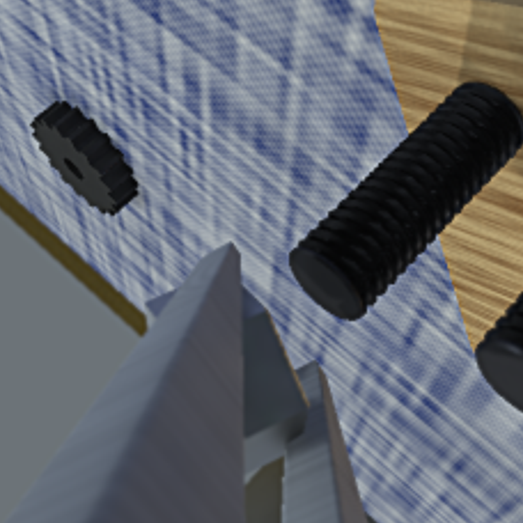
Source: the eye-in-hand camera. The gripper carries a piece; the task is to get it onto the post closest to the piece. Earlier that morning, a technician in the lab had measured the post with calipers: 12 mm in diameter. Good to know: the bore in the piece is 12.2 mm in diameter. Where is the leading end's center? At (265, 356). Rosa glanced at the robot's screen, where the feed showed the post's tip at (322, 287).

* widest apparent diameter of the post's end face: 96 px
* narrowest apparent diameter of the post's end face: 35 px
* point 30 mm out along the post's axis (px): (142, 470)
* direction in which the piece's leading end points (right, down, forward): [0.88, -0.39, 0.28]
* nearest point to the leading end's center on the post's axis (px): (257, 354)
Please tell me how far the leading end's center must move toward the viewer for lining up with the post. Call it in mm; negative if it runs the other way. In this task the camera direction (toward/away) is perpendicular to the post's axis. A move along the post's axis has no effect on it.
-2
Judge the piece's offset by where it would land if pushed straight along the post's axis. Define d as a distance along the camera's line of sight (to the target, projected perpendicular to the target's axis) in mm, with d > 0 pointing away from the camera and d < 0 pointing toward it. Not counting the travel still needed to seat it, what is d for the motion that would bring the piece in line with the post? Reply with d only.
2
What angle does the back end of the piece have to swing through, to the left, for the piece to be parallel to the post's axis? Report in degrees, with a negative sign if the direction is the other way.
-20
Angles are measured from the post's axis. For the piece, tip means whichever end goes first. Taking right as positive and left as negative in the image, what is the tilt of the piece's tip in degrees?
20°
